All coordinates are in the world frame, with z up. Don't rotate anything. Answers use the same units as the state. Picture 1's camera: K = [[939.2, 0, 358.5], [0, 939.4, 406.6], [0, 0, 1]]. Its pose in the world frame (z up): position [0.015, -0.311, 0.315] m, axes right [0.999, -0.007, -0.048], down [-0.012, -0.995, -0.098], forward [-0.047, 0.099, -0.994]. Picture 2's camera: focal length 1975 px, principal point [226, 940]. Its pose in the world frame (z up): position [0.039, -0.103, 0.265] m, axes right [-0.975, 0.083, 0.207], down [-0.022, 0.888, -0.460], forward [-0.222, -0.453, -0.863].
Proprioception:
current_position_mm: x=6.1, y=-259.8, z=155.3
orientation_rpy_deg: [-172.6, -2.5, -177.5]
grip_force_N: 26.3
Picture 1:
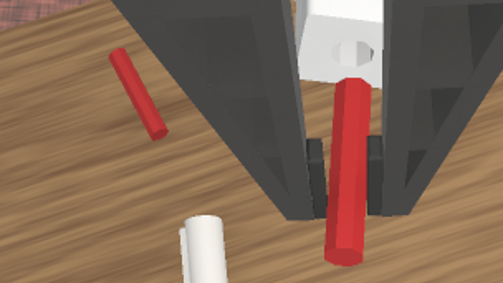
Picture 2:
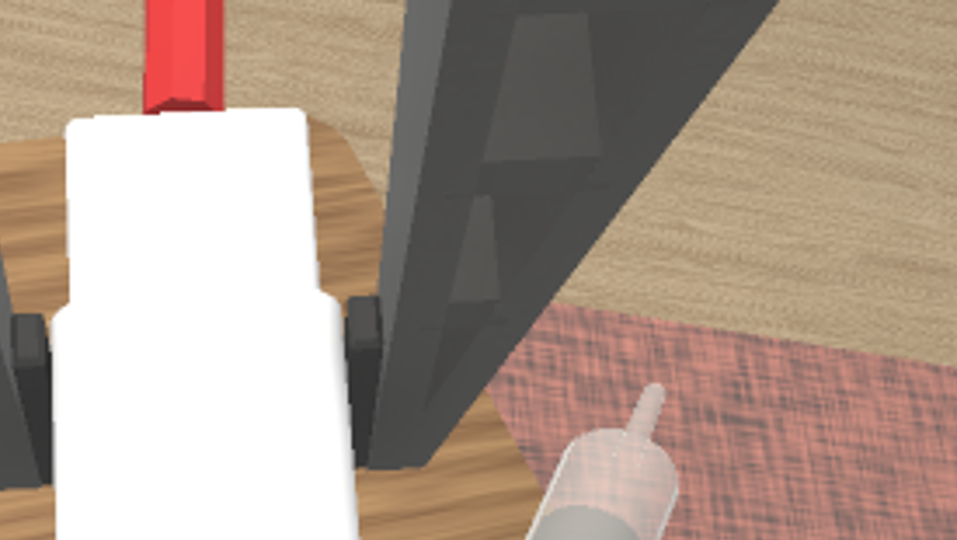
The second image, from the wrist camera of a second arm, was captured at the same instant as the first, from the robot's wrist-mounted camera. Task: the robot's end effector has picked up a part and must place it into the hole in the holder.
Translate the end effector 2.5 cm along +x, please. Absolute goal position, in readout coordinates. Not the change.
x=31.1, y=-259.8, z=155.3
